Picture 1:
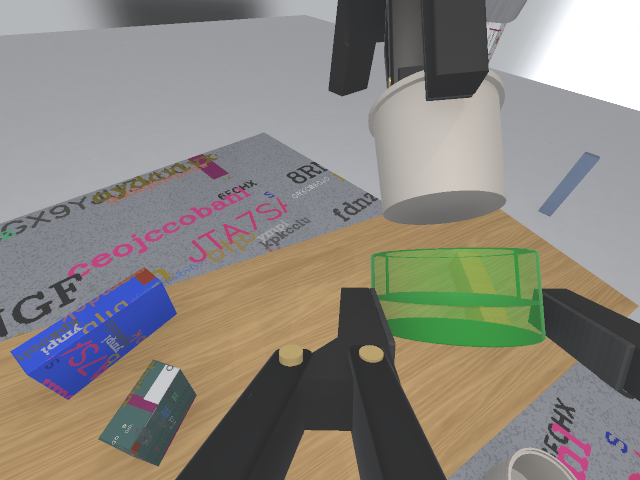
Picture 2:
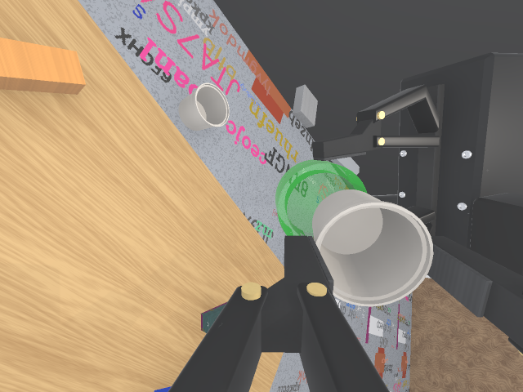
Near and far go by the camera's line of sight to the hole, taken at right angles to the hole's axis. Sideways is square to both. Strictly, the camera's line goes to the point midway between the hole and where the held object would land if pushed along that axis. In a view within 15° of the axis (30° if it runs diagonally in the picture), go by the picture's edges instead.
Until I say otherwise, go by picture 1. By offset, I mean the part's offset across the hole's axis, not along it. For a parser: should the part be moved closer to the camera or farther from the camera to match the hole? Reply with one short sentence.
It should be moved farther from the camera.
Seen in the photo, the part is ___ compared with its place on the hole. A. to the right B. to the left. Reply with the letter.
B
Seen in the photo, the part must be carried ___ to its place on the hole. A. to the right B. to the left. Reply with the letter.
A
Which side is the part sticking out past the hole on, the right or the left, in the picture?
left
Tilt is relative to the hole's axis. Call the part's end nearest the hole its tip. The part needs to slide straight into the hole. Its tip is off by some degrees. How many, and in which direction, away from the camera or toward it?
4.3 degrees, toward the camera.
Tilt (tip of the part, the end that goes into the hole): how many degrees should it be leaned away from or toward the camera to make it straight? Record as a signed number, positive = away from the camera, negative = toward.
4.3°
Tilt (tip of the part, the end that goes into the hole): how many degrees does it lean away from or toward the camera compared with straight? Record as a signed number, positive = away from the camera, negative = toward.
-4.3°
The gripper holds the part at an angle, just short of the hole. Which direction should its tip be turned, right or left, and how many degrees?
Left, 2.6 degrees
